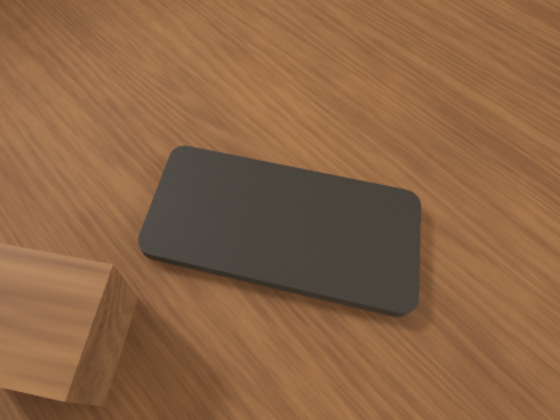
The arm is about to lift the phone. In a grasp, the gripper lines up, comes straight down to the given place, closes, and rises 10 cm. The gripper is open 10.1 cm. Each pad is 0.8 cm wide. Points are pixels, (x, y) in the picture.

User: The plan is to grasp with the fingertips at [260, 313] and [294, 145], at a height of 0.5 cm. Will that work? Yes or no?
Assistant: Yes
